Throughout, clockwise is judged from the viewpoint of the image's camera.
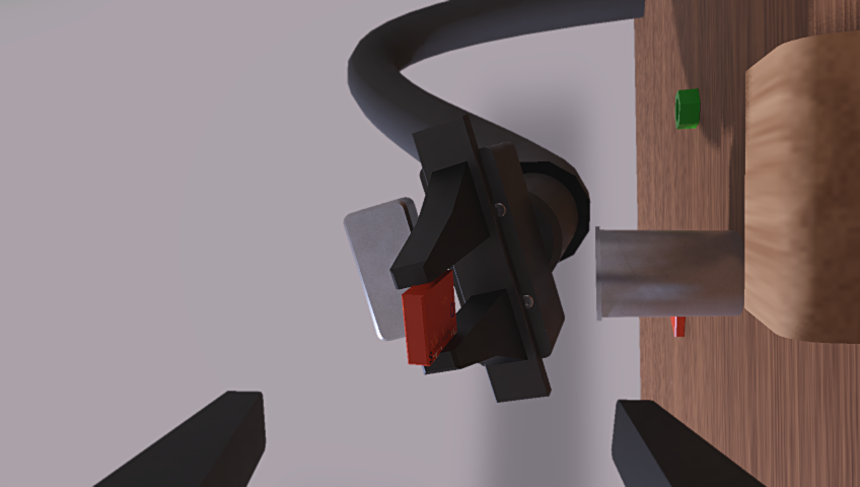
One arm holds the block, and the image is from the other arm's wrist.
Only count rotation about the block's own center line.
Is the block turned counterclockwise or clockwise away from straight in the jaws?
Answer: clockwise

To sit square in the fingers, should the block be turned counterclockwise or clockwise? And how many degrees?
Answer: counterclockwise, 14 degrees
